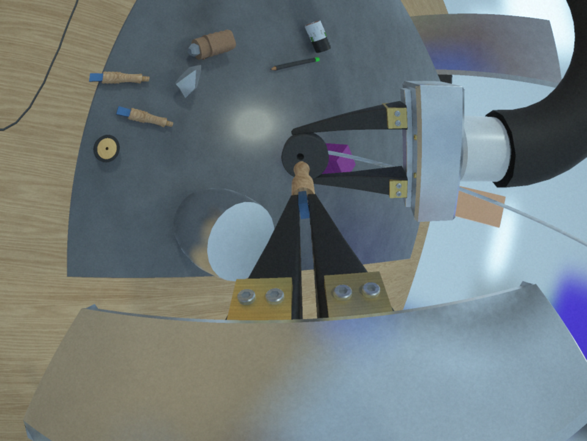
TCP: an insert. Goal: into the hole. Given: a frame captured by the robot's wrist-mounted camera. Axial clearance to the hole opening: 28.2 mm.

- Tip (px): [301, 164]
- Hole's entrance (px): [300, 156]
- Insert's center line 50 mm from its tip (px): [303, 191]
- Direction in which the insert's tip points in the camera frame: [0.01, -0.53, 0.85]
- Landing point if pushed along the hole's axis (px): [302, 154]
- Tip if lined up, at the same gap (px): [299, 167]
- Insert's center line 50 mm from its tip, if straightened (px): [299, 191]

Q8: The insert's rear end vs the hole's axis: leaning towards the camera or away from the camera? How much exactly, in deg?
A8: Towards, 0.5°

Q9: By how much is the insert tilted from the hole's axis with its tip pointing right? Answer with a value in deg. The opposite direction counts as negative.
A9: -2.8

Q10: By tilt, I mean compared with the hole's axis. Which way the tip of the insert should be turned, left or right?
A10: It should be turned to the right.

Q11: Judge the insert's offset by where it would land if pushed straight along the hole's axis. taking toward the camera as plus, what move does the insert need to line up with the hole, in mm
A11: -2 mm

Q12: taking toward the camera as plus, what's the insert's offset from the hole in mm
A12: +2 mm

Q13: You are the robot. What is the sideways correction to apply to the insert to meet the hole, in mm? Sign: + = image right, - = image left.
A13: -2 mm

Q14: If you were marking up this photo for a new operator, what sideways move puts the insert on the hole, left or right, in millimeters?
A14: Left, 2 mm
